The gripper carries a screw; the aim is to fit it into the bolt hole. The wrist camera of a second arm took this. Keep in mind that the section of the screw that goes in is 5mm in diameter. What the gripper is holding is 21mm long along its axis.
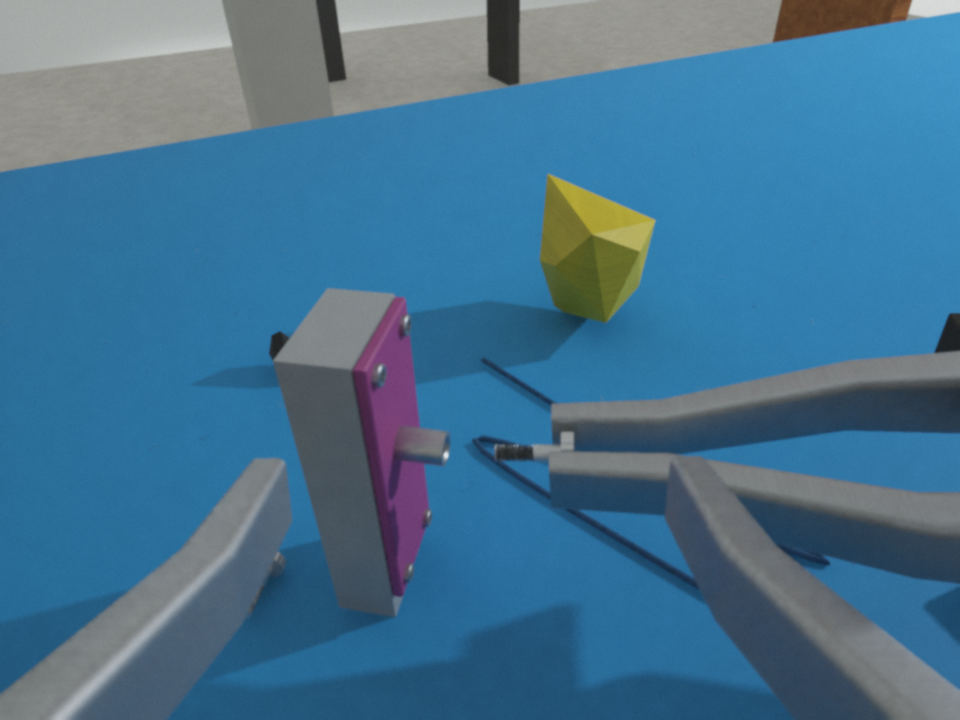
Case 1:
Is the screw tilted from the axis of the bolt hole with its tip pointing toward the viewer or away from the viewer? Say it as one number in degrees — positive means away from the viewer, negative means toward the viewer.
0
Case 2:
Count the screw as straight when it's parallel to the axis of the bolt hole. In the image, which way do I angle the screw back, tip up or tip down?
Tip up
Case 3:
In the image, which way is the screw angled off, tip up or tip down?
Tip down
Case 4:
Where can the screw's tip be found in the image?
(495, 452)
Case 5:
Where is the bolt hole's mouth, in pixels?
(446, 448)
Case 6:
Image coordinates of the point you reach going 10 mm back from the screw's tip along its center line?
(531, 453)
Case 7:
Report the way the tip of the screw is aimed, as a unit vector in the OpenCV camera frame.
[-0.99, 0.01, 0.15]
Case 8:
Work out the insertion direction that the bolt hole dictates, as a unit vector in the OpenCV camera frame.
[-0.98, -0.10, 0.18]
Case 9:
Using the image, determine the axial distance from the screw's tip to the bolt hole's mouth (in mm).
13.9 mm
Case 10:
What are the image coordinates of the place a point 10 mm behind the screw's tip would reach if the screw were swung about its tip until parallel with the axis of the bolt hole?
(531, 457)
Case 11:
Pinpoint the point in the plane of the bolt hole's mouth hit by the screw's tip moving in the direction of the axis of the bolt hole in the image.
(446, 446)
